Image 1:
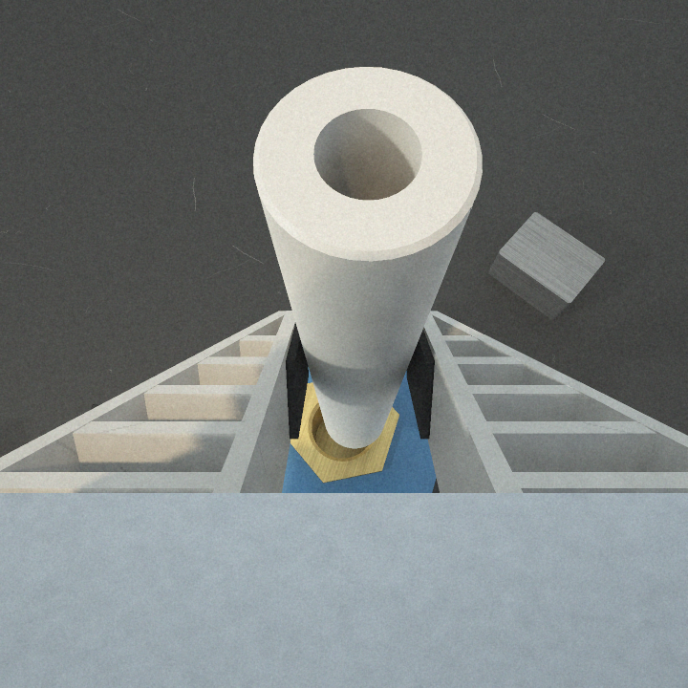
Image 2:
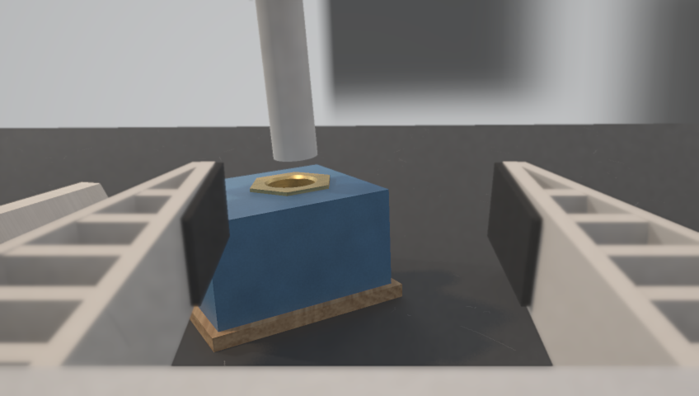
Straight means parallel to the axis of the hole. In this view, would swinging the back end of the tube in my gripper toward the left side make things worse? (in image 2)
Yes
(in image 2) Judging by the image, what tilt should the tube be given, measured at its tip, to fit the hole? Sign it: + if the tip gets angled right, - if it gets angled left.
-2°
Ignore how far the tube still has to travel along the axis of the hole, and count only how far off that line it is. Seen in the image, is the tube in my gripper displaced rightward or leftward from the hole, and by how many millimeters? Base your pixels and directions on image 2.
Rightward, 2.9 mm
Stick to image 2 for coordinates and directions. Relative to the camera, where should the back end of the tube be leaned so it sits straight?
Away from the camera
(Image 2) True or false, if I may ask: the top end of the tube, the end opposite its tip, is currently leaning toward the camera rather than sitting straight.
True
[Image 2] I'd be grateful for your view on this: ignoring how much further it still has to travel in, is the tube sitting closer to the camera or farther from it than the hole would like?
closer
